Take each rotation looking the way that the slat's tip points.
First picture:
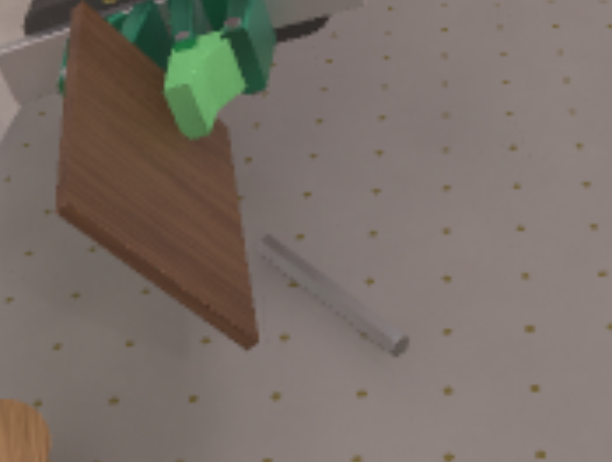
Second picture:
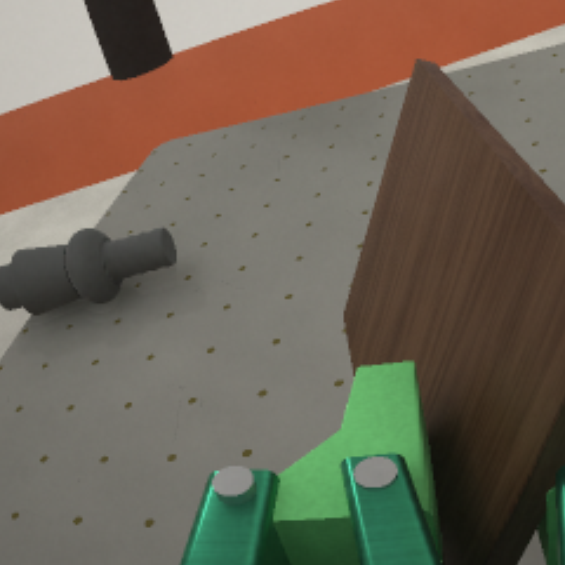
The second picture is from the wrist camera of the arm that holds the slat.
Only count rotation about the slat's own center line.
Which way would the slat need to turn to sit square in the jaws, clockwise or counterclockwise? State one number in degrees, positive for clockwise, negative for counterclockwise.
-22.8
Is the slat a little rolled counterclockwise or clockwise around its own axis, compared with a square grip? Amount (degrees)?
22.8° clockwise
